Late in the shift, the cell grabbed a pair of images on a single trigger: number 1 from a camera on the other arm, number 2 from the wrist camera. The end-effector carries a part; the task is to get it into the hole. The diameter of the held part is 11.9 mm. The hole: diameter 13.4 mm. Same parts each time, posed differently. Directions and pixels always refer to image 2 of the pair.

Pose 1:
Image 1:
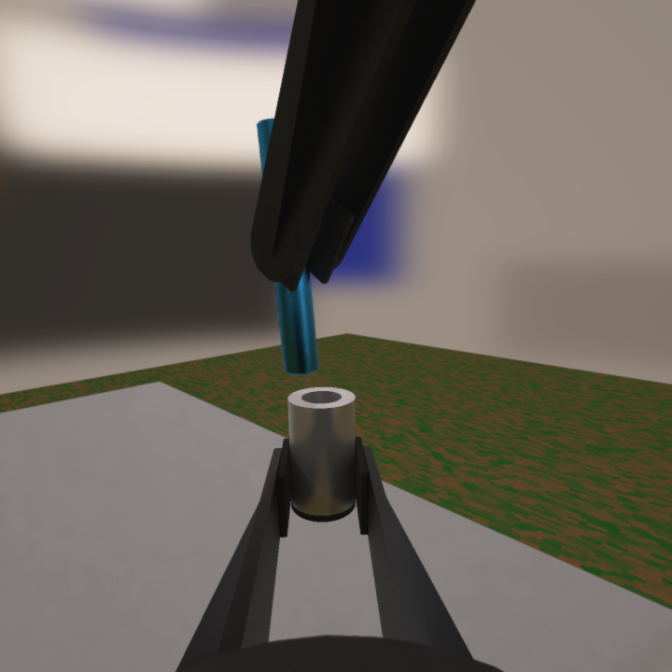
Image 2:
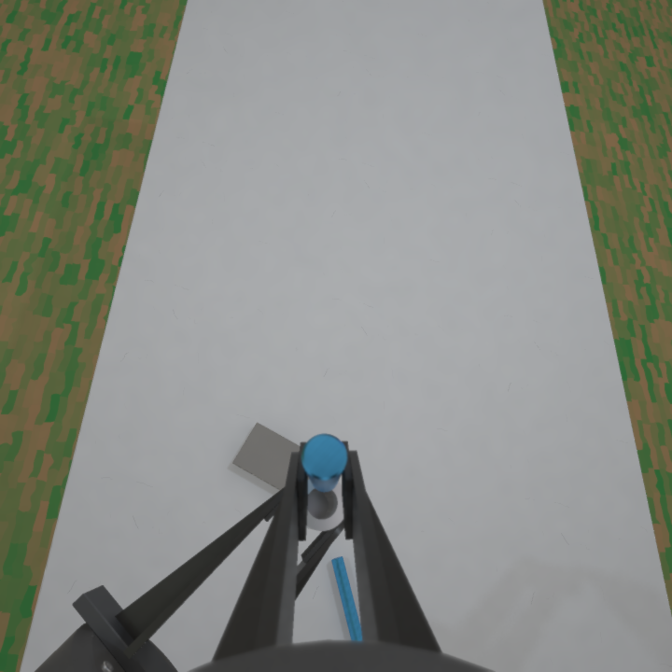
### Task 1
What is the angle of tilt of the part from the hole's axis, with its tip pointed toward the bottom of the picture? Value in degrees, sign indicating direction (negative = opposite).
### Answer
-1
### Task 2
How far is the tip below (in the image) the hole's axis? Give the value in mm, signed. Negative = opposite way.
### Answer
-10
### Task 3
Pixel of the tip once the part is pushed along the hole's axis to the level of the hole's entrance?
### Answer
(322, 478)
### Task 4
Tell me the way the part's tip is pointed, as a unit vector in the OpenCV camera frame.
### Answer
[-0.02, 0.36, 0.93]

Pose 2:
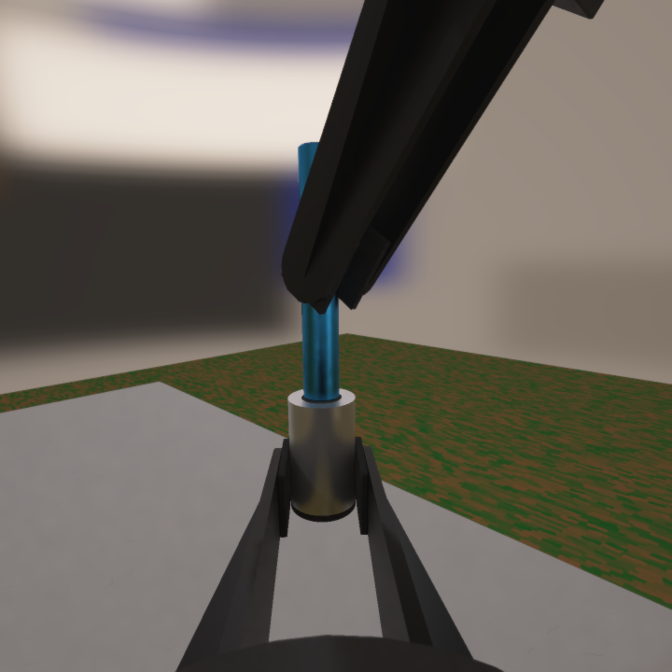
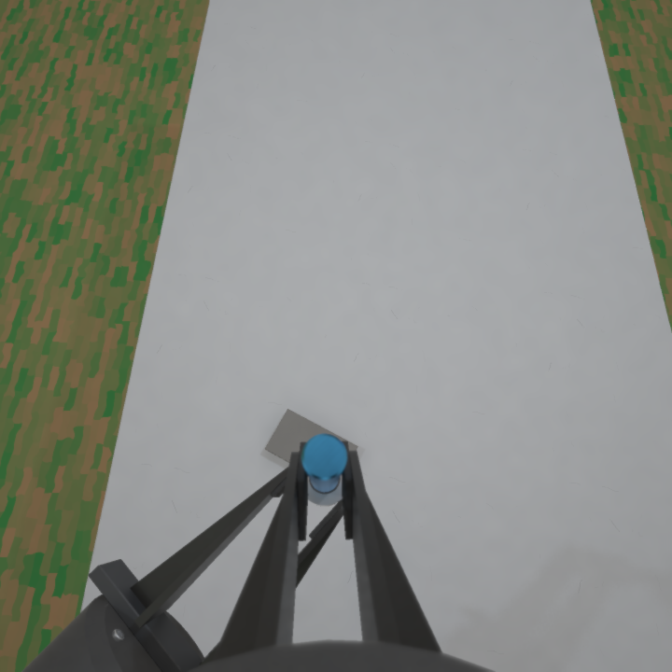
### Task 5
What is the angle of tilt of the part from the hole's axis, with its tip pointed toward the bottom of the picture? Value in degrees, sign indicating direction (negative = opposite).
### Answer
0
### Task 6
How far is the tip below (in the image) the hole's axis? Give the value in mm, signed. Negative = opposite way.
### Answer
0
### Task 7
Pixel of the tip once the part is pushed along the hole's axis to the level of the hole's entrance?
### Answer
(324, 477)
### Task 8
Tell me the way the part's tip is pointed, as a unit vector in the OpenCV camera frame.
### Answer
[-0.02, 0.36, 0.93]
